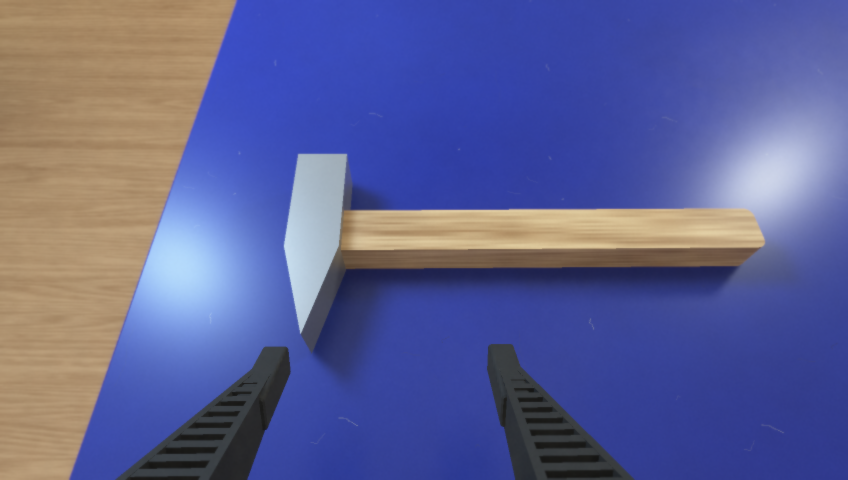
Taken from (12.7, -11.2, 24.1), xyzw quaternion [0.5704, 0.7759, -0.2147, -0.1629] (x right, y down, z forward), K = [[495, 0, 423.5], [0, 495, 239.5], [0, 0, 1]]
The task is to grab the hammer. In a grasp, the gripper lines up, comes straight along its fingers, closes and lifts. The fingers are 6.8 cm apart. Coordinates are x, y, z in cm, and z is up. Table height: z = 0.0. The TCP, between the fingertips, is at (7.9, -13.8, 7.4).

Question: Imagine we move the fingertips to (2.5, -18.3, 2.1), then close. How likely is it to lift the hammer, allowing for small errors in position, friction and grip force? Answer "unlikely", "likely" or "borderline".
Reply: borderline

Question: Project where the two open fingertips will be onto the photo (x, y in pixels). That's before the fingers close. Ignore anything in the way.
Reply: (278, 266) and (414, 265)

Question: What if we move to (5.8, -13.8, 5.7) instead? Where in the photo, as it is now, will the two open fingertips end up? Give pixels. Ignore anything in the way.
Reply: (322, 323) and (494, 322)

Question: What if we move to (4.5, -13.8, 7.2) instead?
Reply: (329, 277) and (507, 276)

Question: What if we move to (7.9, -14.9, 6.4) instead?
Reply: (270, 360) and (456, 358)
